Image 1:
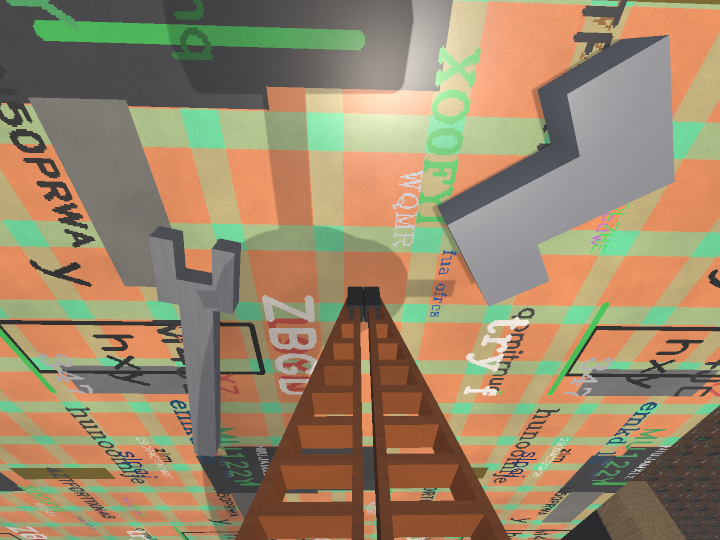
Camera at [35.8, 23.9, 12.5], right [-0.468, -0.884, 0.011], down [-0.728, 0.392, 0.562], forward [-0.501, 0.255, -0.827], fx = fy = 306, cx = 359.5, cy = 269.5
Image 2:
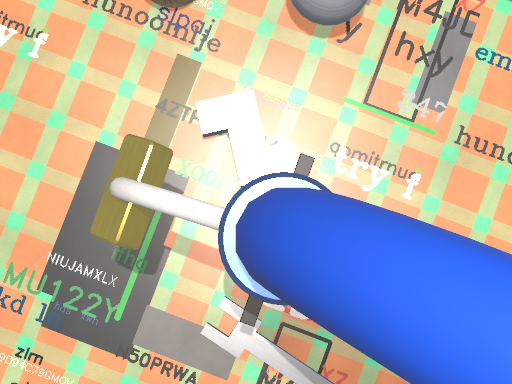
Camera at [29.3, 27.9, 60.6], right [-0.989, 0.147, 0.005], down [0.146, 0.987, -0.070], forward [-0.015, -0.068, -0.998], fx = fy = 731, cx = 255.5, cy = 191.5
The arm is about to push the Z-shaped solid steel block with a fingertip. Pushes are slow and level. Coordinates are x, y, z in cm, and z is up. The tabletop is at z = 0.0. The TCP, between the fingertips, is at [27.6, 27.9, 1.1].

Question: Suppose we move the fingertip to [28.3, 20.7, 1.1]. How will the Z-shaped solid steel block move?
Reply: It slides along with almost no turn.

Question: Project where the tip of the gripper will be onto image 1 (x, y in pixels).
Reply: [513, 215]

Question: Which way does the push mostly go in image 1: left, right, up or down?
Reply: right

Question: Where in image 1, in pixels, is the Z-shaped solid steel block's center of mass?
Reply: [544, 195]

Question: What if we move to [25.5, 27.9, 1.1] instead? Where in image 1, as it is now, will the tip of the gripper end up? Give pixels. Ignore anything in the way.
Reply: [382, 322]

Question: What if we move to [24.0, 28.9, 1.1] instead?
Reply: [377, 346]
